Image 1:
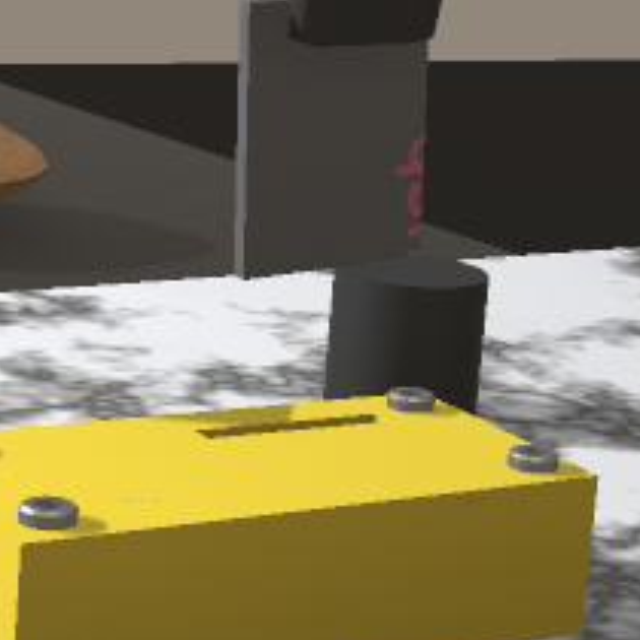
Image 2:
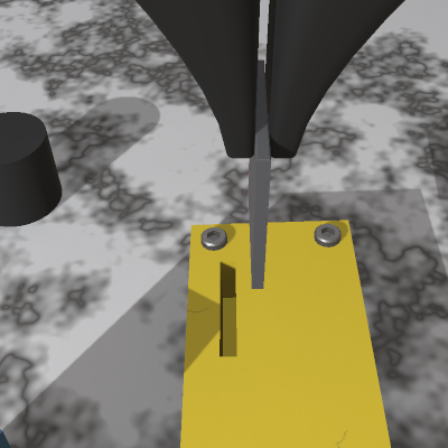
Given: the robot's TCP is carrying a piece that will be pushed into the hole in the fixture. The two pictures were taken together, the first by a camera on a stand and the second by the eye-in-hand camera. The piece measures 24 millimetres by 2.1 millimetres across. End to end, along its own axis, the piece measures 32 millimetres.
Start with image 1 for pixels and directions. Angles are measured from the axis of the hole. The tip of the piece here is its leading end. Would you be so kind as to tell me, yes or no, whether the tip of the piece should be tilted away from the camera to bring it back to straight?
No
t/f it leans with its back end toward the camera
true
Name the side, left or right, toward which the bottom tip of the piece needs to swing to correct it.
left
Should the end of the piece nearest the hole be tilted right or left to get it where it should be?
left
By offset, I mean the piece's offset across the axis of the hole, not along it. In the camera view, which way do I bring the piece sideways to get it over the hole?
To the left
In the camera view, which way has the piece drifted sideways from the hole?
To the right
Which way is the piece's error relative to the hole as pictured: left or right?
Right
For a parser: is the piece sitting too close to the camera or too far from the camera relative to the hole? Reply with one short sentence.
It is too close to the camera.
